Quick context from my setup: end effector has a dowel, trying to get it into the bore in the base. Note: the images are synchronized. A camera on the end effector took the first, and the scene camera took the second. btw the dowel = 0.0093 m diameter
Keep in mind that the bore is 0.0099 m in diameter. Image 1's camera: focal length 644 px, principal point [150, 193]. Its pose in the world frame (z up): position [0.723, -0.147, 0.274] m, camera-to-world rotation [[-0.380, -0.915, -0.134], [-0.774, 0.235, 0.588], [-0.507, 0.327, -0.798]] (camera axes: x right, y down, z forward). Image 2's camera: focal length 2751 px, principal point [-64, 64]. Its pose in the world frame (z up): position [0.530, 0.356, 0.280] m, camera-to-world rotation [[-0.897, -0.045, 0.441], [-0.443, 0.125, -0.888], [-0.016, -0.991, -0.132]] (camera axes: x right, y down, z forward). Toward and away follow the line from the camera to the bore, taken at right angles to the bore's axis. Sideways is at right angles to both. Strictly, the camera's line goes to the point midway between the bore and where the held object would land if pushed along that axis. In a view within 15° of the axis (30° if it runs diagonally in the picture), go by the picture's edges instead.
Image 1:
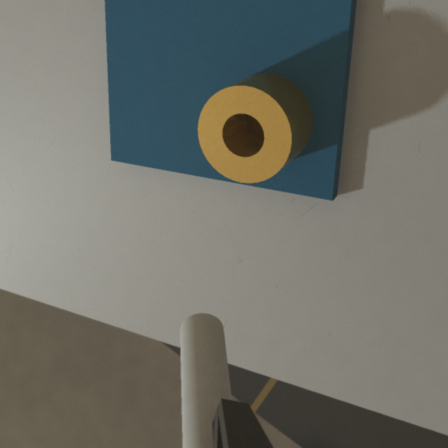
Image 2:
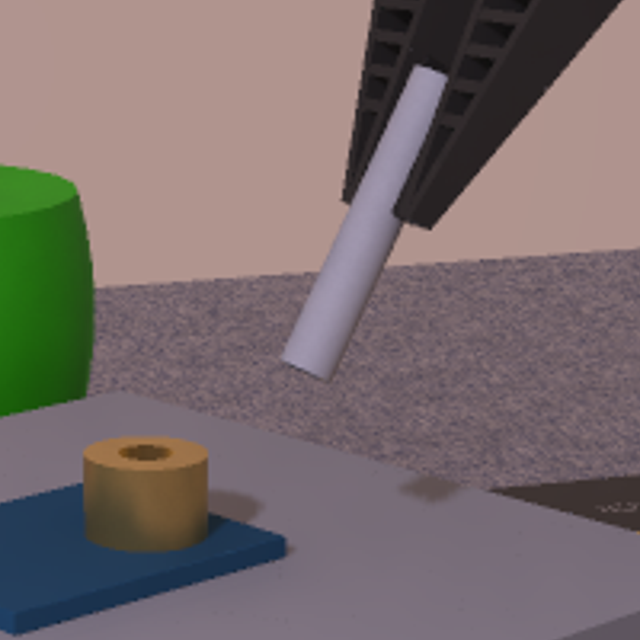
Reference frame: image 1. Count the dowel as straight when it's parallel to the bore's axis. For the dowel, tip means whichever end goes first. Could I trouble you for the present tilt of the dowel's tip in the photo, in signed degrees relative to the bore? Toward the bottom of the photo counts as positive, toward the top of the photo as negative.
-26°

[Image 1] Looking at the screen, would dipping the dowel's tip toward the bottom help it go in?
Yes

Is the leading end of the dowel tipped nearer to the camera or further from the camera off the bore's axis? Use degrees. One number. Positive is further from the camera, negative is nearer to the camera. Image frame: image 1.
15

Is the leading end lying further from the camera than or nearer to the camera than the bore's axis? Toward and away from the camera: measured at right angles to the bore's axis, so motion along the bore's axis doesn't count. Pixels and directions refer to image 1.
further

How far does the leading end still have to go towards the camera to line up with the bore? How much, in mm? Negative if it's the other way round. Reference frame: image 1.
27.6

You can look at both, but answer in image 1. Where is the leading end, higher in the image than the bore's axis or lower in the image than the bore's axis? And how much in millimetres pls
25.2 mm lower

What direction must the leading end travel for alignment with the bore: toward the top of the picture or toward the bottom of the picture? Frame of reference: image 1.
up
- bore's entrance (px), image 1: [242, 135]
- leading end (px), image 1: [201, 330]
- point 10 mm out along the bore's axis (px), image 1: [223, 147]
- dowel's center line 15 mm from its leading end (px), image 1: [205, 381]
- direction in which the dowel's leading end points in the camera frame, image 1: [0.03, -0.47, 0.88]
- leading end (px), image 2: [305, 371]
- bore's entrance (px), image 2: [145, 452]
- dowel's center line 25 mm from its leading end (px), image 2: [367, 235]
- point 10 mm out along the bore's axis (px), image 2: [145, 397]
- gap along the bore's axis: 21.3 mm
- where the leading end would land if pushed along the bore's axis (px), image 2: [304, 497]
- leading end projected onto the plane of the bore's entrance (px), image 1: [241, 286]

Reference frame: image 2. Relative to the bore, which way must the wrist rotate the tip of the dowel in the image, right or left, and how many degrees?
Right, 25 degrees

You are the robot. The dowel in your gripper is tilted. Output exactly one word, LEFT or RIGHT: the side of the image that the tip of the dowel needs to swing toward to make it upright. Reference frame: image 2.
RIGHT

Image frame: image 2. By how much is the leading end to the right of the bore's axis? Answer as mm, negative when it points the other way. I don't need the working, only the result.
27.0

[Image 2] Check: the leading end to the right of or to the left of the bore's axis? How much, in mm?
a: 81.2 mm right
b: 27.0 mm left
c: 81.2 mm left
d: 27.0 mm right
d

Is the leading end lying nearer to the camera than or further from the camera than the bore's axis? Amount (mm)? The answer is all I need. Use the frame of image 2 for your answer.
25.9 mm nearer

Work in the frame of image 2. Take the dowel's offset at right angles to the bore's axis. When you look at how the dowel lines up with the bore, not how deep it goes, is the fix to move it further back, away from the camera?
Yes
